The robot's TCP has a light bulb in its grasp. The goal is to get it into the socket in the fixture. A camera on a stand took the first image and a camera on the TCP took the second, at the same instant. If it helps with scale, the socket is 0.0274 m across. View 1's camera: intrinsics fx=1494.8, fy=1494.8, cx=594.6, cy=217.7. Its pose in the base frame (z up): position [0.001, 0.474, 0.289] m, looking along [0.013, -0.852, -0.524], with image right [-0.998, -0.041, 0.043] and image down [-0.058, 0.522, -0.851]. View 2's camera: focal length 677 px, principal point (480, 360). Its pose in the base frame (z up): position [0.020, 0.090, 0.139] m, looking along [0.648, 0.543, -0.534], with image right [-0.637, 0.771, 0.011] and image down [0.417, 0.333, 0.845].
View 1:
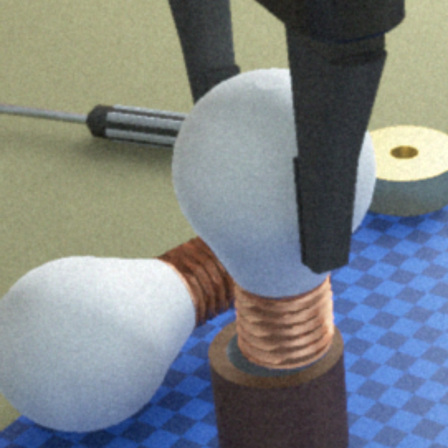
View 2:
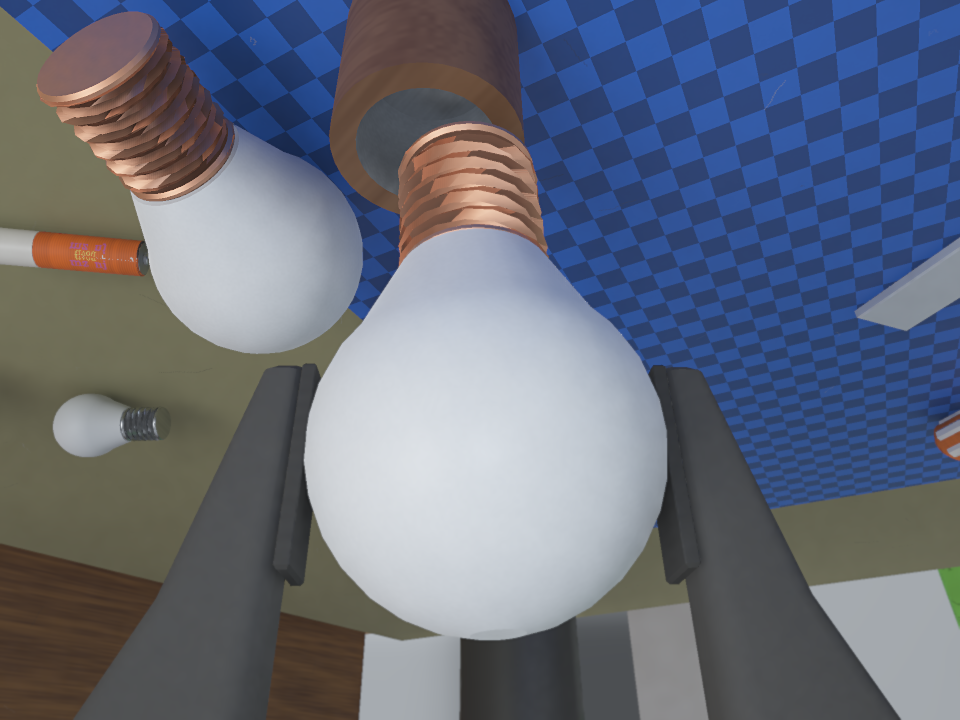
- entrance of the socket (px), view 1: (276, 347)
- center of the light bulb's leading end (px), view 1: (286, 343)
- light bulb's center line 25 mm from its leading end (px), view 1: (281, 270)
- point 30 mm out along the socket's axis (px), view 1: (268, 257)
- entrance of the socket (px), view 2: (427, 150)
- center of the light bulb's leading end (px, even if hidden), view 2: (467, 173)
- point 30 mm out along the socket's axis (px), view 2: (422, 270)
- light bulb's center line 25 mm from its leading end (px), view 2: (474, 277)
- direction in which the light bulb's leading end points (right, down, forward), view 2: [-0.06, -0.85, 0.53]
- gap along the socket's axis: 6.1 mm
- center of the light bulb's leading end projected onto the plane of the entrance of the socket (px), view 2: (467, 151)
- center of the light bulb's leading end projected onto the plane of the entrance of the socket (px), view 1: (287, 361)
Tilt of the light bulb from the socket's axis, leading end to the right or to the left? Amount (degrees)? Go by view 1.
1° left
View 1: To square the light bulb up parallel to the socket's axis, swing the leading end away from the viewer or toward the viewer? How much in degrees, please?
3° toward
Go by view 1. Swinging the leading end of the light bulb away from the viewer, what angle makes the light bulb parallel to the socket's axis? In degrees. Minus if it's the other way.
-3
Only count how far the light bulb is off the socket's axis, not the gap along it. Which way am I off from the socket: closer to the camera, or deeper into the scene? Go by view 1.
Closer to the camera.
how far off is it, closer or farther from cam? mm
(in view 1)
closer, 7.1 mm
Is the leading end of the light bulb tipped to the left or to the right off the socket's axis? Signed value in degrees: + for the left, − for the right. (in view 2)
+3
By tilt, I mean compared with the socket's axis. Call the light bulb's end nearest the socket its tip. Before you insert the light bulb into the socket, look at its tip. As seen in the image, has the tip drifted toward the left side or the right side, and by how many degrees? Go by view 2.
The left side, 3 degrees
